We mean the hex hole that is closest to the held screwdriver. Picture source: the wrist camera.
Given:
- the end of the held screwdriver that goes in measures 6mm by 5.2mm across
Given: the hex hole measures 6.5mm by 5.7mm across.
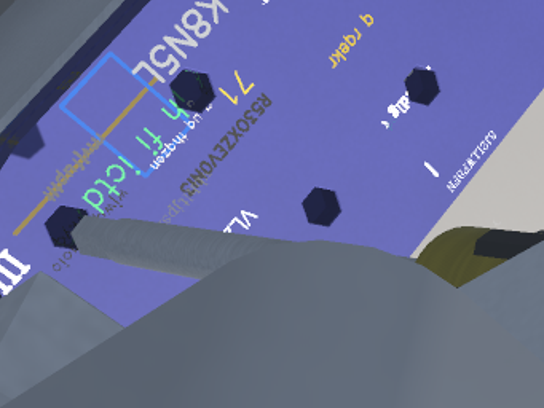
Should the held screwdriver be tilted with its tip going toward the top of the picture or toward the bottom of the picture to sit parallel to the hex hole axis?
Up
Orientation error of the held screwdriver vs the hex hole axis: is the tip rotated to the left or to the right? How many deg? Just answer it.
Left, 8°
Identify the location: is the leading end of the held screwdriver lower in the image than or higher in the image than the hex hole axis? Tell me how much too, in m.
Higher, 0.0001 m
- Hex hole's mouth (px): [70, 227]
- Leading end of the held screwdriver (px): [92, 236]
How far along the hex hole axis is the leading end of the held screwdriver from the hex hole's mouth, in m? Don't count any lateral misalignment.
Unclear when looking along the axis: probably 0.0020 to 0.0230 m. A side view would settle it.
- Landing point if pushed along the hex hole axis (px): [69, 226]
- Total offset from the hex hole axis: 0.0001 m
